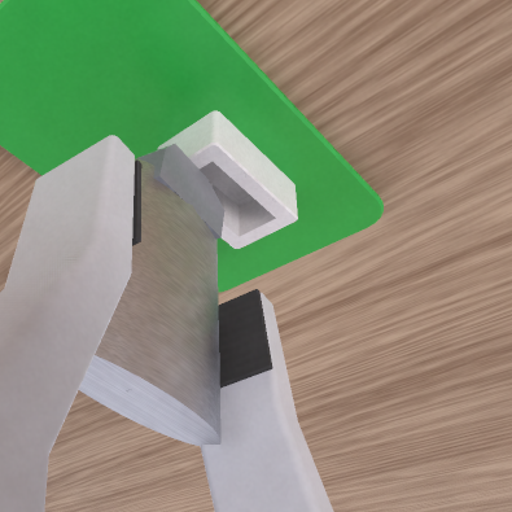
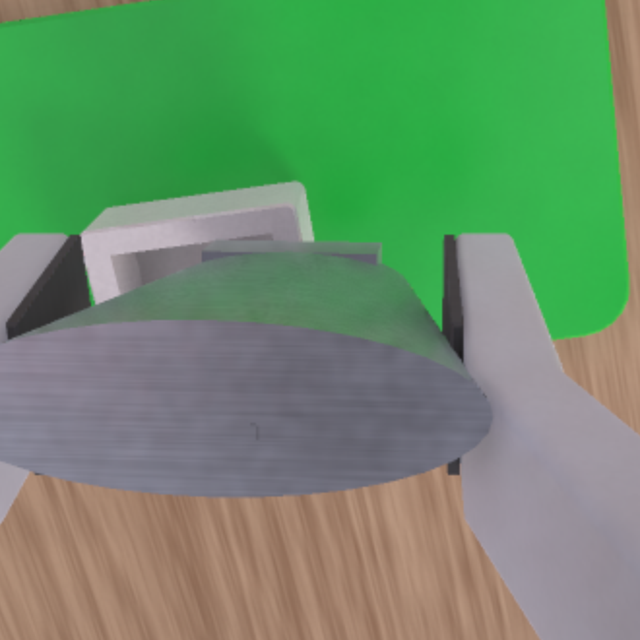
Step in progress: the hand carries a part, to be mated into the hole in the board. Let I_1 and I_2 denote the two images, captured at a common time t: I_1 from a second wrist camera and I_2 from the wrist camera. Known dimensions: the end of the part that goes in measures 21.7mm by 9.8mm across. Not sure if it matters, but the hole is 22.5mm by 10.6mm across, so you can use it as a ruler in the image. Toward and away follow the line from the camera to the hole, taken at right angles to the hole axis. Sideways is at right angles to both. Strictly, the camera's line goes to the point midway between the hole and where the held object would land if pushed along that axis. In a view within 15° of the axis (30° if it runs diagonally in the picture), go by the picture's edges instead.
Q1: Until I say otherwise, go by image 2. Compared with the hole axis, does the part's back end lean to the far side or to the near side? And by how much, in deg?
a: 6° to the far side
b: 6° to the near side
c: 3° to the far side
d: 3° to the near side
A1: b
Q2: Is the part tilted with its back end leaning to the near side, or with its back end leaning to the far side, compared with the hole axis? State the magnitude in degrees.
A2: 6° to the near side
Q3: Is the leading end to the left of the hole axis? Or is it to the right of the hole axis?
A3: Right
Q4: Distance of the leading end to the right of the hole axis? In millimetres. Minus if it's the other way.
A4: +13
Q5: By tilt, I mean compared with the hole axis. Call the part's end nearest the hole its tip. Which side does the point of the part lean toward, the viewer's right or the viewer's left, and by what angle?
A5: The viewer's right, 6°
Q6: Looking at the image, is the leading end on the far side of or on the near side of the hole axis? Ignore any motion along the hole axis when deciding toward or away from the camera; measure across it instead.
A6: Near side
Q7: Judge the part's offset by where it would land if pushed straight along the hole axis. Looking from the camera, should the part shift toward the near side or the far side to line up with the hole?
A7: Far side
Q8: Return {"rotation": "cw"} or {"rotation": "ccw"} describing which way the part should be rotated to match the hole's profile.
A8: {"rotation": "ccw"}
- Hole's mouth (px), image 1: (226, 201)
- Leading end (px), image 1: (181, 165)
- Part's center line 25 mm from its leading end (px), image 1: (161, 266)
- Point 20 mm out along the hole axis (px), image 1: (225, 272)
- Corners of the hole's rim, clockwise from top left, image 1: (175, 183), (212, 161), (276, 218), (239, 237)
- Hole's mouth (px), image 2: (198, 280)
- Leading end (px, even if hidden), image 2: (306, 267)
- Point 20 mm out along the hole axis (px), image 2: (162, 344)
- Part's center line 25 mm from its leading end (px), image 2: (269, 320)
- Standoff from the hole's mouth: 1 mm
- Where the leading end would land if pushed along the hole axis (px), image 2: (306, 265)
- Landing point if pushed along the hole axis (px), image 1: (181, 162)
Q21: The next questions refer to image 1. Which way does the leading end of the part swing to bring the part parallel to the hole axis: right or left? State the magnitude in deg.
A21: 5° left
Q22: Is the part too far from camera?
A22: No
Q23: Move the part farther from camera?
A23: Yes
